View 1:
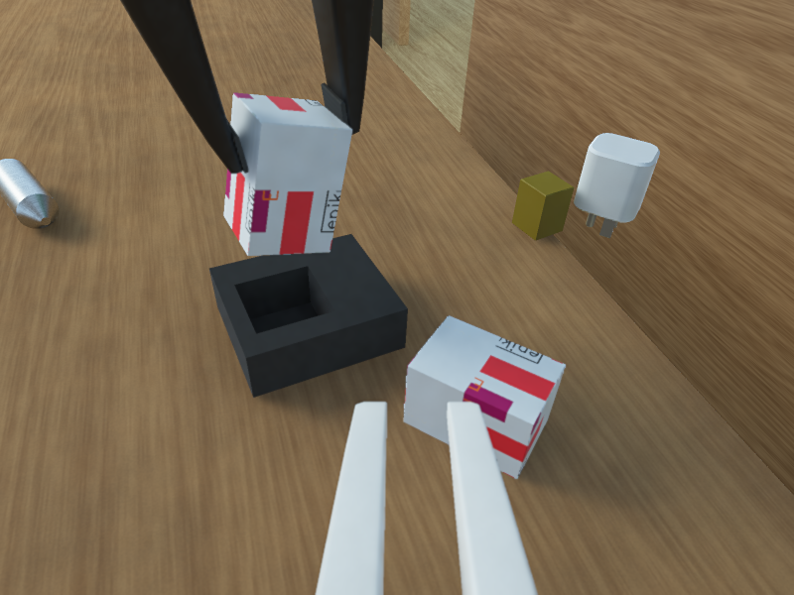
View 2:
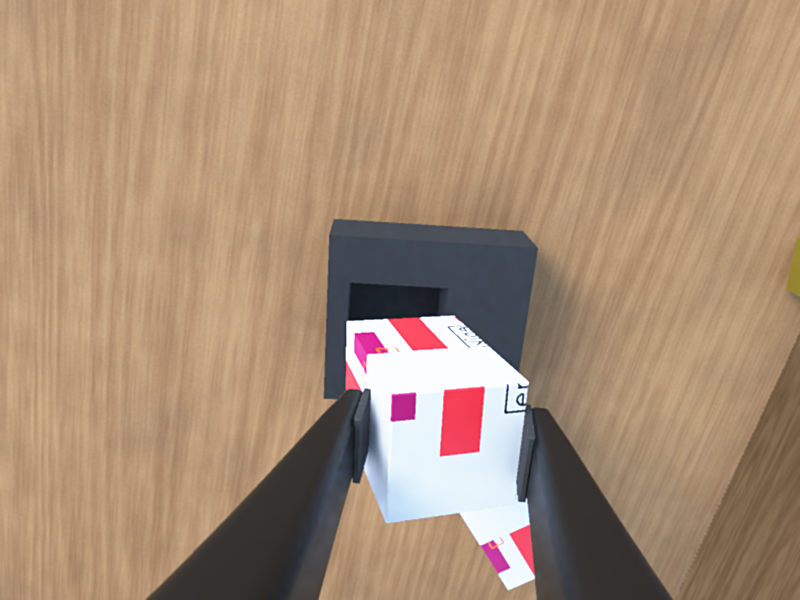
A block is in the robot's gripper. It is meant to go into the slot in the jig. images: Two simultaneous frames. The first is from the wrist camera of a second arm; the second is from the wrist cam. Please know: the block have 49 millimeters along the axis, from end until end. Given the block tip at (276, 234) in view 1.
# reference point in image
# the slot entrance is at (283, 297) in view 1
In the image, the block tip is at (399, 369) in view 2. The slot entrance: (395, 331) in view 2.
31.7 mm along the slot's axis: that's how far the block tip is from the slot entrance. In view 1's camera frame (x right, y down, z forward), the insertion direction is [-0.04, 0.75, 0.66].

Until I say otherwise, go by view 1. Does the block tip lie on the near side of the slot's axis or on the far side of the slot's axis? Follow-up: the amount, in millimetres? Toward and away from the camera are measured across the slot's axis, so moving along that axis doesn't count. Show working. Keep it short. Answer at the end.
View 1: tip at (276, 234), slot at (283, 297)
View 2: tip at (399, 369), slot at (395, 331)
Let g be the gap along the axis, d the offset away from view 1's camera, and s the offset to the right in view 1
s ≈ -0.1 mm
In view 1 it looks 24.9 mm out along the axis: 0.76 g + 0.65 d = 24.9
In view 2 it looks 11.5 mm out along the axis: 0.4 g - 0.86 d + 0.33 s = 11.5
Solving: g = 31.6 mm, d = 1.3 mm
Answer: 1.3 mm to the far side

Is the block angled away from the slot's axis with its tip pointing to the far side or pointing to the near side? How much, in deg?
7 degrees to the near side

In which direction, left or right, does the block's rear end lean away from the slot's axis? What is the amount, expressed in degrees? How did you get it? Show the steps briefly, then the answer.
Tip at (276, 234)
30 mm back along its center line: (285, 161)
If it were straight, that would be at (268, 164)
The difference has a component of 18.1 px right
At about 2.81 px/mm, that's 18.1 / 2.81 = 6.4 mm
Its rear end leans asin(6.4 / 30) = 12° that way, so its tip points left
Answer: 12 degrees right
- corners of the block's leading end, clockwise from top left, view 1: (223, 216), (300, 215), (330, 252), (247, 256)
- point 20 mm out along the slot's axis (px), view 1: (279, 260)
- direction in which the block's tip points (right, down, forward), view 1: [-0.22, 0.83, 0.51]
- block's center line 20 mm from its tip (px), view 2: (419, 398)
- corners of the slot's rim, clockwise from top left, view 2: (349, 282), (448, 288), (439, 376), (345, 372)
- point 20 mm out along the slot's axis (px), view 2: (397, 356)
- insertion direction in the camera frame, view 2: [-0.03, -0.35, 0.94]
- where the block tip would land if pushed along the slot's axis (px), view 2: (396, 328)
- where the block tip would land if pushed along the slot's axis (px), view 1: (283, 295)

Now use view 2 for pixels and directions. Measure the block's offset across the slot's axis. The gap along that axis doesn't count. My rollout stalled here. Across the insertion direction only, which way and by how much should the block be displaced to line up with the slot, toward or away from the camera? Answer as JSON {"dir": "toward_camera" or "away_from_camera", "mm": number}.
{"dir": "away_from_camera", "mm": 1.1}

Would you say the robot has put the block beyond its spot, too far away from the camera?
No
